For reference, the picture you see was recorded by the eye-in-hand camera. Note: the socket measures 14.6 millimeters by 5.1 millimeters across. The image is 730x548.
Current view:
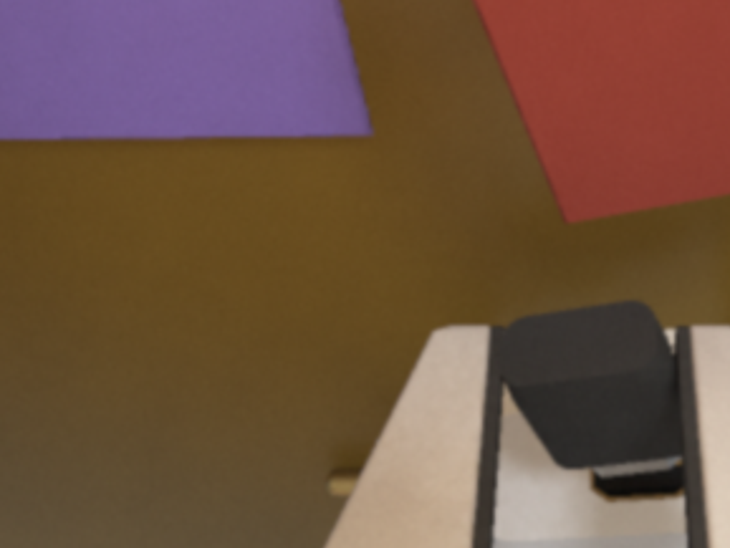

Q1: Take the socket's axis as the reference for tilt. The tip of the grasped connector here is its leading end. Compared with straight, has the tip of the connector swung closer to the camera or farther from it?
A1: farther
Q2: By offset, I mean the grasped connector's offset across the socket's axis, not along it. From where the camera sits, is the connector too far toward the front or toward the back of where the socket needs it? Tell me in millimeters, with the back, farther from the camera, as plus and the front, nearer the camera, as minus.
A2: -1.1 mm
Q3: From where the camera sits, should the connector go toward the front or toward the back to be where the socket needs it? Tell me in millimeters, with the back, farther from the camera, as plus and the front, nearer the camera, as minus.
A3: +1.1 mm
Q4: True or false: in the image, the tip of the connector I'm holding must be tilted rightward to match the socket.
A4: False
